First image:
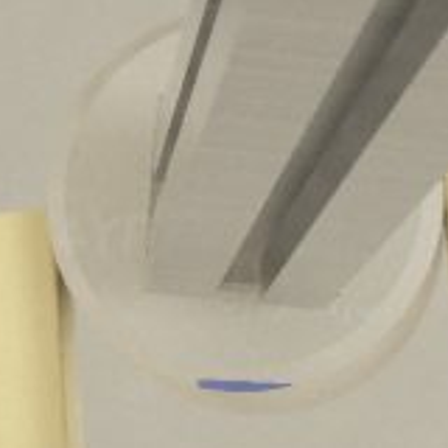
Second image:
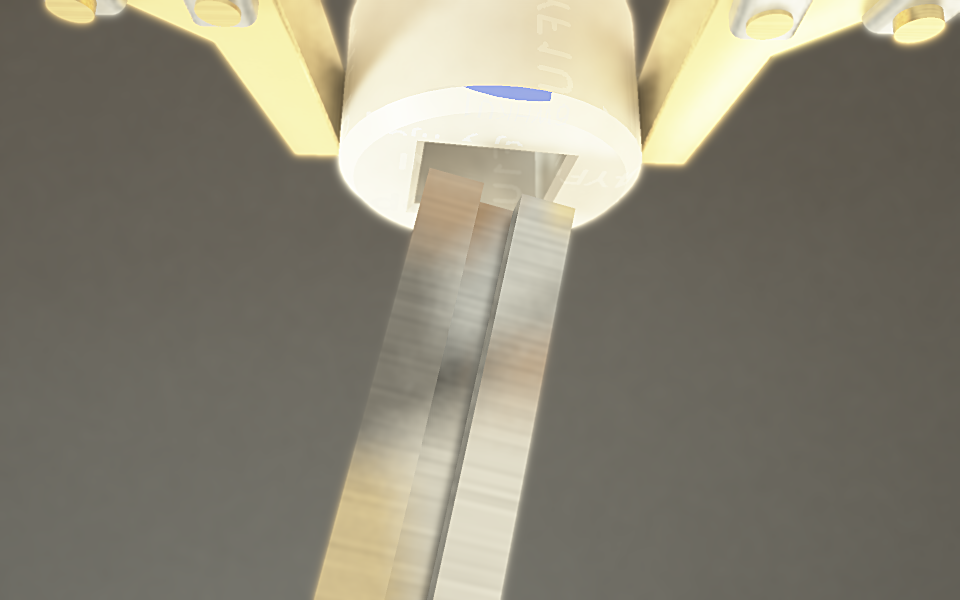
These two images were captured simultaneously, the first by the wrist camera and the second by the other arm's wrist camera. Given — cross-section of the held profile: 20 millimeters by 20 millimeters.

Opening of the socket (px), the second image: [485, 186]
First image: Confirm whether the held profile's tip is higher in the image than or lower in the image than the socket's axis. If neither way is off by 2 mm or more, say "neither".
Lower
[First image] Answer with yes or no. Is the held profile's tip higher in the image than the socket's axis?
No
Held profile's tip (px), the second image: [489, 218]
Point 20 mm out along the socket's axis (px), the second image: [484, 311]
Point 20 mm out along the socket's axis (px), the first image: [231, 153]
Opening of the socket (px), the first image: [249, 194]
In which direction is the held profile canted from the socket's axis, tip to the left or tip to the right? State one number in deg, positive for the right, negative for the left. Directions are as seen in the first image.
-11.5
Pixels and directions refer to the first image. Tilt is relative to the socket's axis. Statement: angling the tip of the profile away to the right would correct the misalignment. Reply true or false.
true
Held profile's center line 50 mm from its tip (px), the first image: [302, 94]
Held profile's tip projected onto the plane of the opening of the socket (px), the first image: [247, 225]
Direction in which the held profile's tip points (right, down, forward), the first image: [-0.20, 0.19, 0.96]
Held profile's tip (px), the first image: [241, 213]
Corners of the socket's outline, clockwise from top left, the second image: [424, 145], [568, 159], [536, 219], [413, 209]
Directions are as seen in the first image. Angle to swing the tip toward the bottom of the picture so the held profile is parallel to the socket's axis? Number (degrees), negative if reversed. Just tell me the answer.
-0.4
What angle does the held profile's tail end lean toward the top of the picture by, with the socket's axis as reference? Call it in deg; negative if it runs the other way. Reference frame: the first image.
0.4
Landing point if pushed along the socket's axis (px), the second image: [489, 174]
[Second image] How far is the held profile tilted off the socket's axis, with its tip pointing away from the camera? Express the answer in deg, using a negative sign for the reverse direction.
1.0
